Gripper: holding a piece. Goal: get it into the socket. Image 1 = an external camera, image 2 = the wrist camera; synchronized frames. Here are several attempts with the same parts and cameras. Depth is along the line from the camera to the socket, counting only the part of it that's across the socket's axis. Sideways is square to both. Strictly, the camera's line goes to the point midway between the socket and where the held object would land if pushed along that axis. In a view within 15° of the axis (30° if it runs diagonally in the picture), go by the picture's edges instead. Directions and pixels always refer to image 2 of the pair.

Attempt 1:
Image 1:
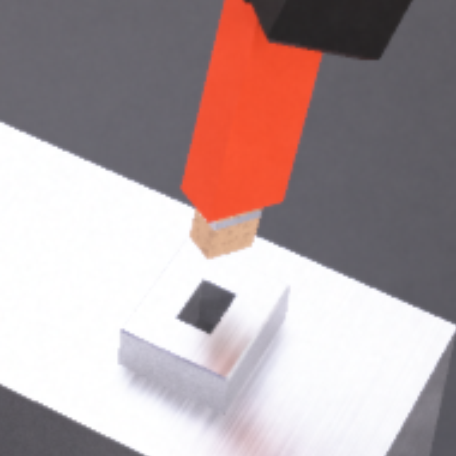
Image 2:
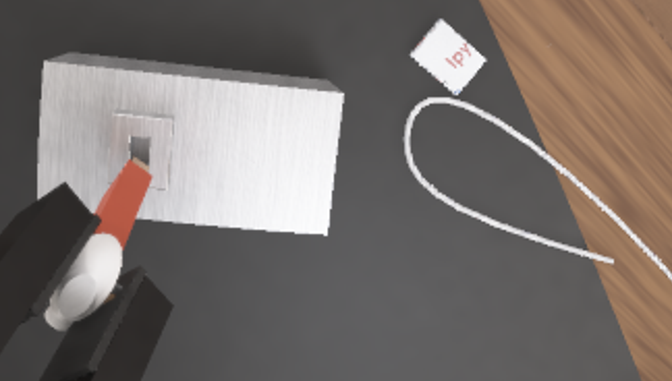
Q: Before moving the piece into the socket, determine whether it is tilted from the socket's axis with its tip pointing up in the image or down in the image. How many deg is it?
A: 8.8 deg up
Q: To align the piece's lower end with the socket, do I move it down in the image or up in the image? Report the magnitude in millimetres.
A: 3.3 mm up
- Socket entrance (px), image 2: [139, 152]
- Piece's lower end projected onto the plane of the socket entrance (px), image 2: [139, 163]

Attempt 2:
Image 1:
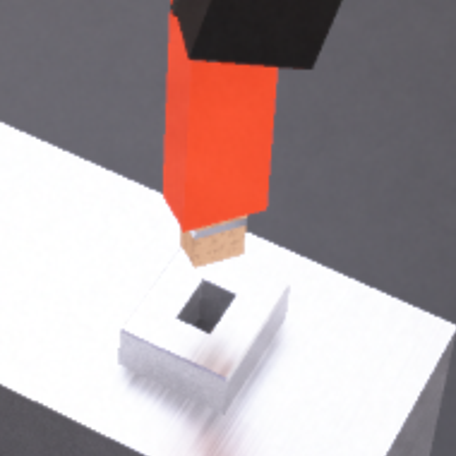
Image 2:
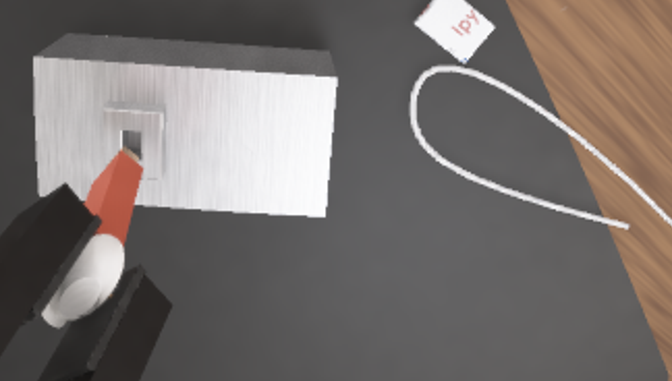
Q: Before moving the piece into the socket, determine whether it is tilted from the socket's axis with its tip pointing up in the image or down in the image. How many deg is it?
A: 4.0 deg up
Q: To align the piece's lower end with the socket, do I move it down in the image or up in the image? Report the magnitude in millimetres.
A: 0.0 mm
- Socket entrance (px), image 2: [131, 145]
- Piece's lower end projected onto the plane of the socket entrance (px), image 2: [131, 145]

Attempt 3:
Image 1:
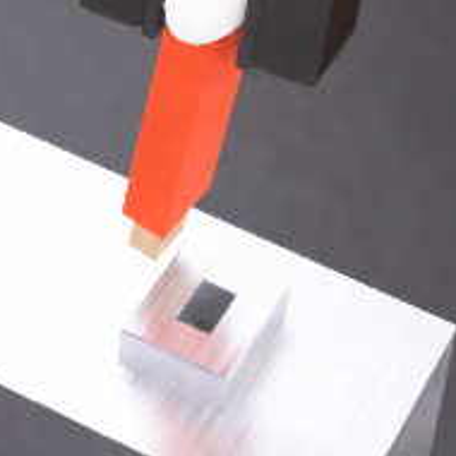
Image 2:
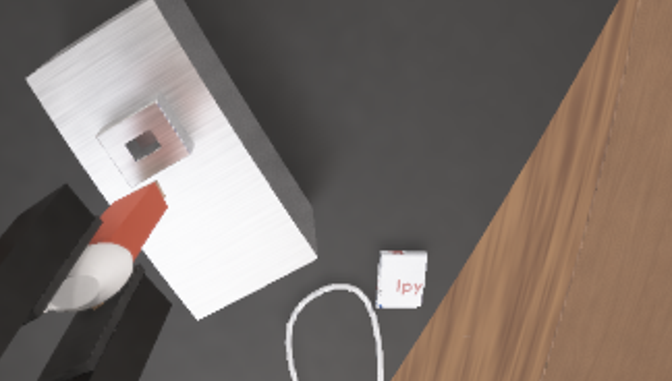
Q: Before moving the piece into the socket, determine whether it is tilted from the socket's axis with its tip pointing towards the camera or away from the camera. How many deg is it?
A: 3.8 deg away
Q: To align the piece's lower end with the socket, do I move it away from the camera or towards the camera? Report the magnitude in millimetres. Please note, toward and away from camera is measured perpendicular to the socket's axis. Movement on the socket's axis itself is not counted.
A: 11.0 mm towards
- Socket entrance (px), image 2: [143, 145]
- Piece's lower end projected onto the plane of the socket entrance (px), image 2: [151, 188]

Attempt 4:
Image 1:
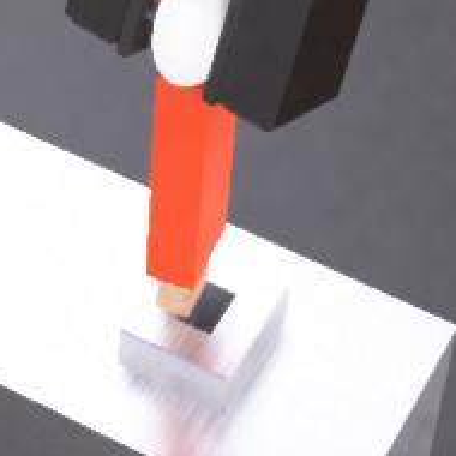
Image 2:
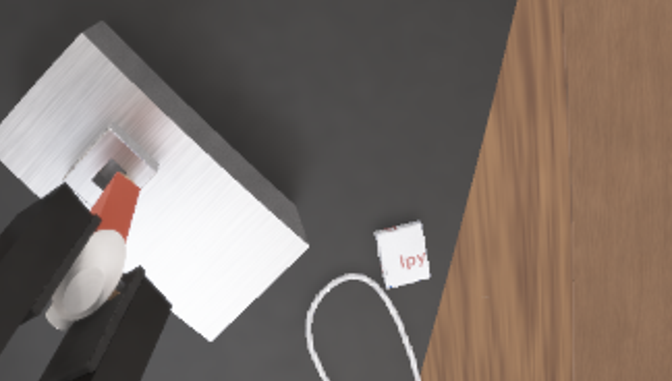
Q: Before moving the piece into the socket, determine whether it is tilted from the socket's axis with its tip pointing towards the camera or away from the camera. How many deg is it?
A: 0.1 deg away
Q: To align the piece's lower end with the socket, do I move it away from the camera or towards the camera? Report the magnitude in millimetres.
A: 1.6 mm towards
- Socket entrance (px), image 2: [109, 176]
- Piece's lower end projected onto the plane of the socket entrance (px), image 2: [119, 187]
